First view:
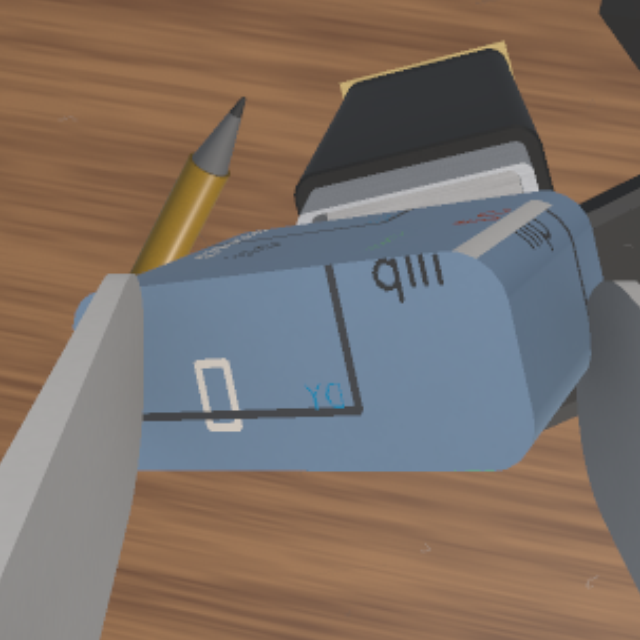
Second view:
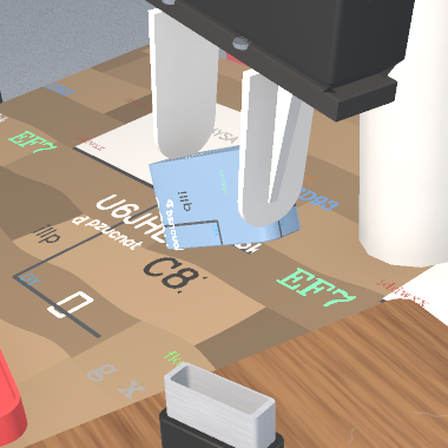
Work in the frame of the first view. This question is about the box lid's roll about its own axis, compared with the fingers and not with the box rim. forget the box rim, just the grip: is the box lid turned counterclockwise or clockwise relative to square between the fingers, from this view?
counterclockwise

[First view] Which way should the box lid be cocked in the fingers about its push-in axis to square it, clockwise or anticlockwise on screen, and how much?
clockwise, 14.9°

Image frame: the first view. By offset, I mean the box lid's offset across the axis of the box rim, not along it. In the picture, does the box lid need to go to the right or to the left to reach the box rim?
It needs to go to the right.

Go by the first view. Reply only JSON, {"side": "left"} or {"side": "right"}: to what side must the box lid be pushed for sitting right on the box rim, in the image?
{"side": "right"}

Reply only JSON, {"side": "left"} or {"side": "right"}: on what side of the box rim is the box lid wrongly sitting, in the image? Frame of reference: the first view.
{"side": "left"}

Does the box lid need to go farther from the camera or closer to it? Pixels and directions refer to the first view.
Farther from the camera, by 8.8 mm.

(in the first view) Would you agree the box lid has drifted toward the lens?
Yes

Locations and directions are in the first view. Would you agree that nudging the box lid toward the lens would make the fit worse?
Yes

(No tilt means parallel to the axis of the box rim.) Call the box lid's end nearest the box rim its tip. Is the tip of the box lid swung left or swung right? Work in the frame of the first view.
It's swung right.

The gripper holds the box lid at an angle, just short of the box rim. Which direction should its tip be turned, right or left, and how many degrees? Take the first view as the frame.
Left, 21.3 degrees

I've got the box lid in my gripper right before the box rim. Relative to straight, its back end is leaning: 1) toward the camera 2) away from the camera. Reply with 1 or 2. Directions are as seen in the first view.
1

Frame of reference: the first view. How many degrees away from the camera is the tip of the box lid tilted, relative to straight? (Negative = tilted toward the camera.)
1.9°
